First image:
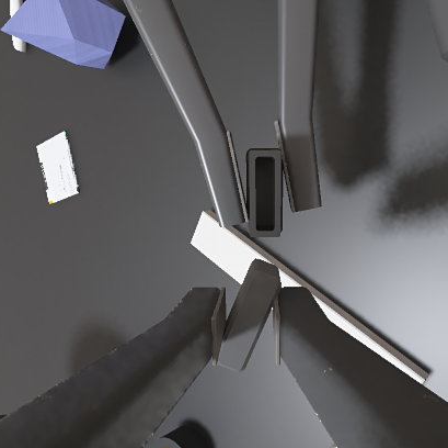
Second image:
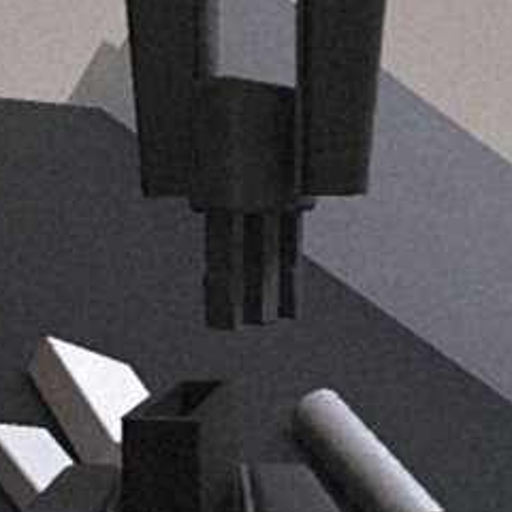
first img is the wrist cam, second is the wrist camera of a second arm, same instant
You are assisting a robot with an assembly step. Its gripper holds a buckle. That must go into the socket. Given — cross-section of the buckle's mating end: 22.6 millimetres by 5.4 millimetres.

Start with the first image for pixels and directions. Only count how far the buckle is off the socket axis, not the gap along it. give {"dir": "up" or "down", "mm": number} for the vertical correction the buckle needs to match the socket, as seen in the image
{"dir": "up", "mm": 30}

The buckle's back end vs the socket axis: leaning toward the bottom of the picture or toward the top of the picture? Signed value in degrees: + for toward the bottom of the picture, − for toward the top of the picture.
0

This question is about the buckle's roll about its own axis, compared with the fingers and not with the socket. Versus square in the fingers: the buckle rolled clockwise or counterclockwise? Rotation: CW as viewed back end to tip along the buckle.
Clockwise

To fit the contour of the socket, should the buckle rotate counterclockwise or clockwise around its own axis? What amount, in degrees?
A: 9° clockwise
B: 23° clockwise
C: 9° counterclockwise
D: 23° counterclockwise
D
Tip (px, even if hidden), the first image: [250, 290]
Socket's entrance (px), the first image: [265, 194]
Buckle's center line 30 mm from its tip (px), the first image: [248, 317]
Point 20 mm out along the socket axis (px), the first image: [265, 197]
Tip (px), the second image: [255, 323]
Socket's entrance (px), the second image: [184, 397]
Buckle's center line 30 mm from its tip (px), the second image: [256, 123]
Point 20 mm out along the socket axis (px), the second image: [182, 241]
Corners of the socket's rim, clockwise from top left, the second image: [138, 415], [182, 380], [224, 381], [187, 417]
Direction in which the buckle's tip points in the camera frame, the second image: [0.01, 0.97, 0.23]
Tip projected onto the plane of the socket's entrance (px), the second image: [255, 361]
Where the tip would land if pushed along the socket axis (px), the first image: [250, 285]
